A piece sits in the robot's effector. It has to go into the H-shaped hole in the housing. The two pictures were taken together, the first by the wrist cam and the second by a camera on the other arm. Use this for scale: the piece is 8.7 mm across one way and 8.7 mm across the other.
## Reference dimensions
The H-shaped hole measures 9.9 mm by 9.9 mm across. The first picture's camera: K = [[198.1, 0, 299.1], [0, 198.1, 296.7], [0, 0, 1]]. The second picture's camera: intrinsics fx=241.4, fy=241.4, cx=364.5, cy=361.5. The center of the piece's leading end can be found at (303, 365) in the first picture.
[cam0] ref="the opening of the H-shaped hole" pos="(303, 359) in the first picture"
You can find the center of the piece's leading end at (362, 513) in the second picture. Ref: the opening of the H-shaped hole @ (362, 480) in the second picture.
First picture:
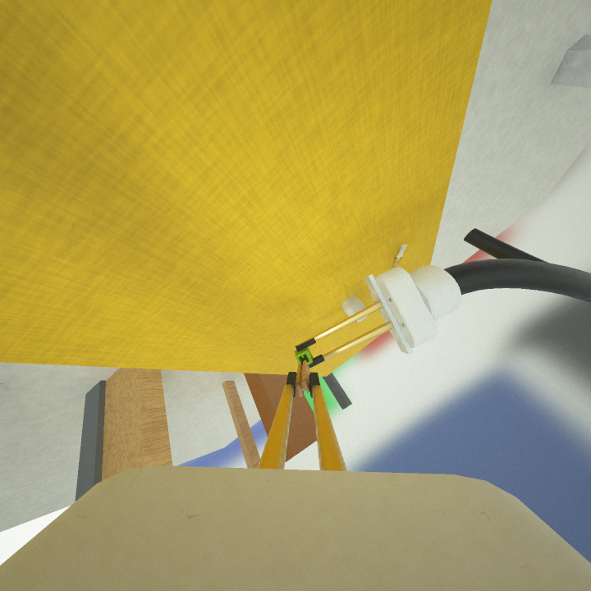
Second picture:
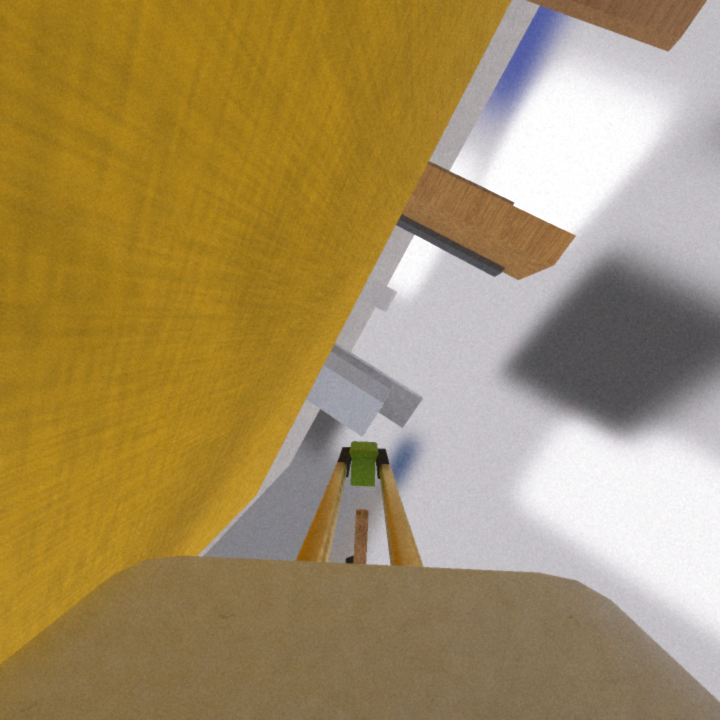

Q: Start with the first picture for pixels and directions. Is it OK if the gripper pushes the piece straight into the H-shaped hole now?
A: Yes. It's lined up and straight, so slide it straight in.

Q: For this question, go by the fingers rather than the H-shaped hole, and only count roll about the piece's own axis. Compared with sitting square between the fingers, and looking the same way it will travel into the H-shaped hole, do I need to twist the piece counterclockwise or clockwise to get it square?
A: clockwise

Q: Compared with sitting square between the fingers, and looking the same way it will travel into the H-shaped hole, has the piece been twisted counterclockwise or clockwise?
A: counterclockwise
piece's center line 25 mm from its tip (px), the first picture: (303, 372)
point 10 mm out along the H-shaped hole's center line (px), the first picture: (303, 361)
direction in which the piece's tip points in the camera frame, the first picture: [0.03, 0.07, 1.00]
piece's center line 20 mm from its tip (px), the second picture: (360, 540)
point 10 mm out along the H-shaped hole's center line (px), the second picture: (362, 494)
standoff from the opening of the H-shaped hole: 23.5 mm
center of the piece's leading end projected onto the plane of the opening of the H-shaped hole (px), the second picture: (363, 480)
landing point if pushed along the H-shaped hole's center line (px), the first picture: (303, 359)
